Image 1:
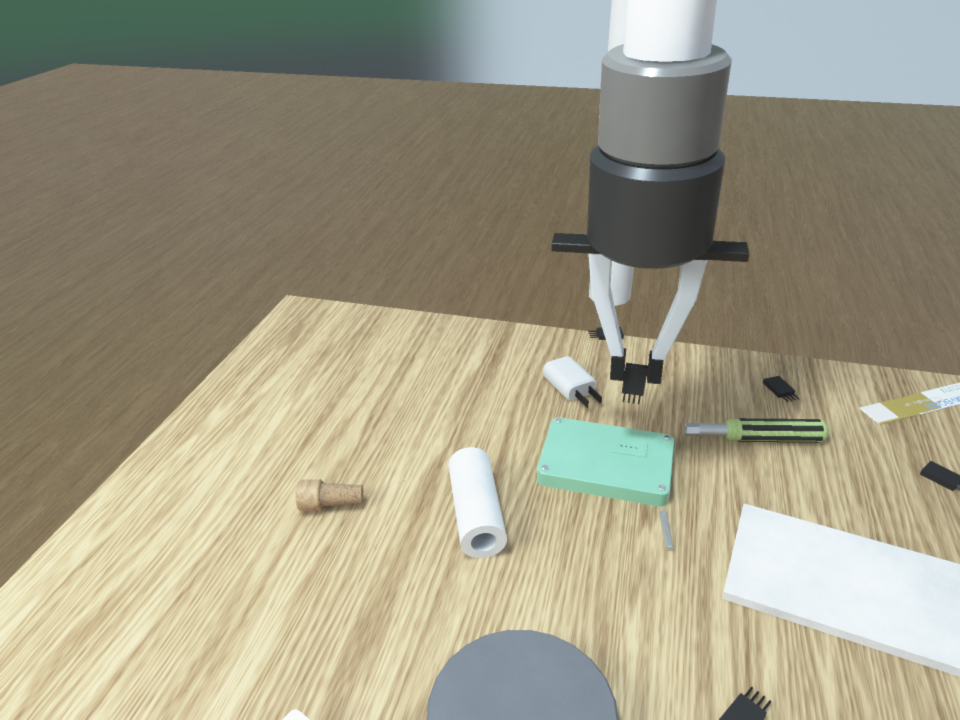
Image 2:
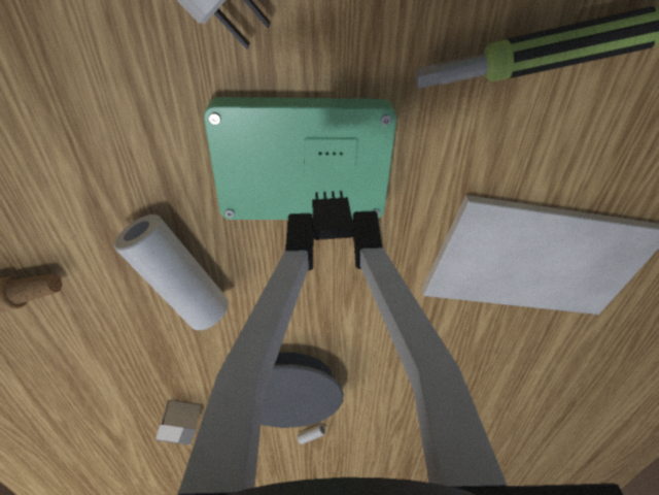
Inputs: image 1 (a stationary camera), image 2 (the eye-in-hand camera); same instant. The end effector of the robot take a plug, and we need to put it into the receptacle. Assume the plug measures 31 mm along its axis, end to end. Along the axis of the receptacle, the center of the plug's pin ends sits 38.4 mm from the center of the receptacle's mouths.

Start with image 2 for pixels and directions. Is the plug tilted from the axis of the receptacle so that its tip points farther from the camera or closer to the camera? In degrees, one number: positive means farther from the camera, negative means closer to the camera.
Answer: 3
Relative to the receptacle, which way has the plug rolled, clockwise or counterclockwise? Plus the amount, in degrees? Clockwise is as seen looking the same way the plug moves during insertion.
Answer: counterclockwise, 3°
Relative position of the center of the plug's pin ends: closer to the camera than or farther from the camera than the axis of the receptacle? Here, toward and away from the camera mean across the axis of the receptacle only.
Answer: closer
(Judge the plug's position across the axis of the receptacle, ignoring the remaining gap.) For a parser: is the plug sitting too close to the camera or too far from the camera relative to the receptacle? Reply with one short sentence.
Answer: It is too close to the camera.
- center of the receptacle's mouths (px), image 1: (628, 446)
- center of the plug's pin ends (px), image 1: (630, 402)
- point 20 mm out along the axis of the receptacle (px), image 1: (631, 425)
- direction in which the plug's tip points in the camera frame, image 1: [-0.02, 0.85, 0.52]
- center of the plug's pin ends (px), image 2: (328, 192)
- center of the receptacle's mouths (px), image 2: (330, 153)
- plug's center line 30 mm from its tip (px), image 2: (333, 232)
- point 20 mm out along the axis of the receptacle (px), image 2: (332, 174)
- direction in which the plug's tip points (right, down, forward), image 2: [-0.07, -0.61, 0.79]
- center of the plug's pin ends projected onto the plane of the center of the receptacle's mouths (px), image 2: (325, 150)
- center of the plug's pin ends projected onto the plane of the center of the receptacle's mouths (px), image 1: (625, 444)
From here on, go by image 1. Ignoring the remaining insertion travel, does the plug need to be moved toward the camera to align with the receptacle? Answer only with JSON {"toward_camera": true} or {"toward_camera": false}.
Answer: {"toward_camera": true}
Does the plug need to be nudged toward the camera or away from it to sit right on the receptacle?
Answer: Toward it
